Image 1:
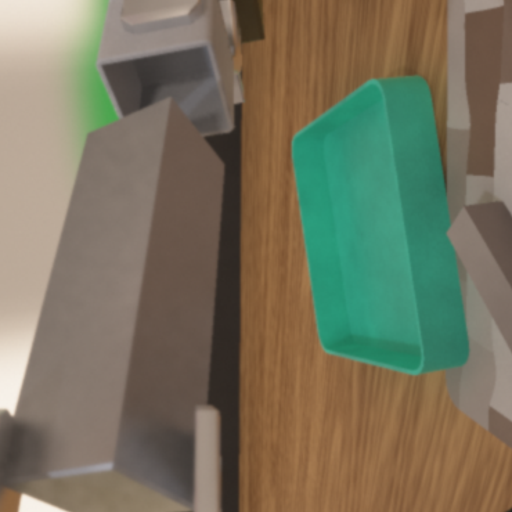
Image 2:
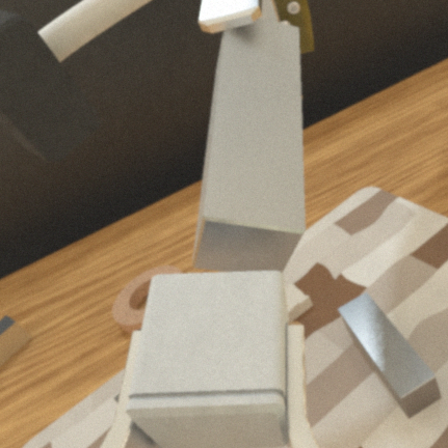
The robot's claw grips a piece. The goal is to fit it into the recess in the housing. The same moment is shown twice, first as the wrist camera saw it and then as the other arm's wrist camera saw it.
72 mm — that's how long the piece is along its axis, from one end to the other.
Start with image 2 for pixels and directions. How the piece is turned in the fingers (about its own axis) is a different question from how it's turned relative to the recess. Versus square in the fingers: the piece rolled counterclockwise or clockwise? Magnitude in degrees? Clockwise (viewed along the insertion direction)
30 degrees counterclockwise
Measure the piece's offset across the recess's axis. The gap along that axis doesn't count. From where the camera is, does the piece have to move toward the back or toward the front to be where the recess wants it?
back
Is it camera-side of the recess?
Yes.
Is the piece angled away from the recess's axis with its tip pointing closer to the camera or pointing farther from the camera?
farther
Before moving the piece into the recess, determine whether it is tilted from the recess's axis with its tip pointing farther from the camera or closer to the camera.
farther
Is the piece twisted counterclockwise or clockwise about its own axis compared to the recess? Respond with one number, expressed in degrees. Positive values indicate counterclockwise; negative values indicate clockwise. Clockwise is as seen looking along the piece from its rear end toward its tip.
18
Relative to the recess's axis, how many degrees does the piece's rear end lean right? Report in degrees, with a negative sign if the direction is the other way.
0
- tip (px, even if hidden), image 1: (157, 147)
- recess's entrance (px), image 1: (168, 98)
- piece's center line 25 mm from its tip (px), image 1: (142, 239)
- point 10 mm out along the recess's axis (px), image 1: (165, 129)
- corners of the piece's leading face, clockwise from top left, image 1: (92, 132), (170, 97), (220, 161), (146, 189)
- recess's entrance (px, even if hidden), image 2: (226, 303)
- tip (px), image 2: (245, 251)
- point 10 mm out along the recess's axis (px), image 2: (230, 262)
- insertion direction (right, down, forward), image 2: [0.03, 0.78, -0.62]
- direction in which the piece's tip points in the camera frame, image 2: [0.03, 0.81, -0.58]
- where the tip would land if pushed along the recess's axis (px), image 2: (242, 296)
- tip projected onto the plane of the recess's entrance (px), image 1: (160, 113)
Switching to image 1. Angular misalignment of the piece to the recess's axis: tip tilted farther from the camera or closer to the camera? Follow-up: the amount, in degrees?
1 degree closer
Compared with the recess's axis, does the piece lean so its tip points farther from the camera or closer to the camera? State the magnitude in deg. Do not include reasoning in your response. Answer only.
1 degree closer
